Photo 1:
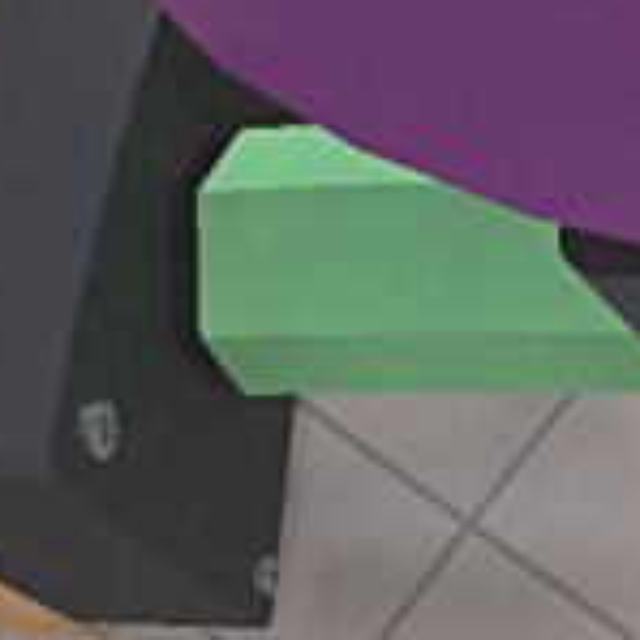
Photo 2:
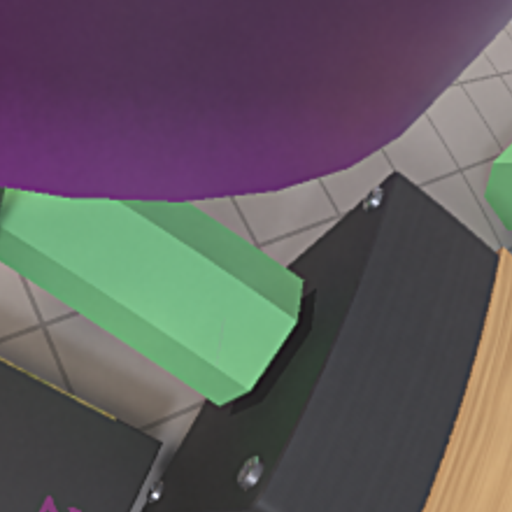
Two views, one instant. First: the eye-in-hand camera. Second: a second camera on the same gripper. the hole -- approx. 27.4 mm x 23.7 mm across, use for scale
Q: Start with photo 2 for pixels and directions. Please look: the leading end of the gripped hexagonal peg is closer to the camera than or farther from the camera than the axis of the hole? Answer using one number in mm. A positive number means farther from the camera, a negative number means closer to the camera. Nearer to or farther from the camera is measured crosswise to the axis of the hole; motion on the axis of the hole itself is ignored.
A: 0
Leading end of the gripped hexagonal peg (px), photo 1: (241, 262)
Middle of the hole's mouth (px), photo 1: (217, 263)
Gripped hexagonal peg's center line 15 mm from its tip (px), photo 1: (386, 257)
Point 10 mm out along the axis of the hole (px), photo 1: (310, 260)
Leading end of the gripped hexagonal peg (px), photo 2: (261, 344)
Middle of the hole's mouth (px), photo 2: (273, 353)
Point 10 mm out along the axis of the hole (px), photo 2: (228, 321)
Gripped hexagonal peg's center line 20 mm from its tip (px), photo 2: (167, 280)
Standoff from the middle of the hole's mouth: 3 mm
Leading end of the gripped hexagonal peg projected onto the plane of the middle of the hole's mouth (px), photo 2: (274, 352)
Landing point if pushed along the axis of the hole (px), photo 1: (216, 263)
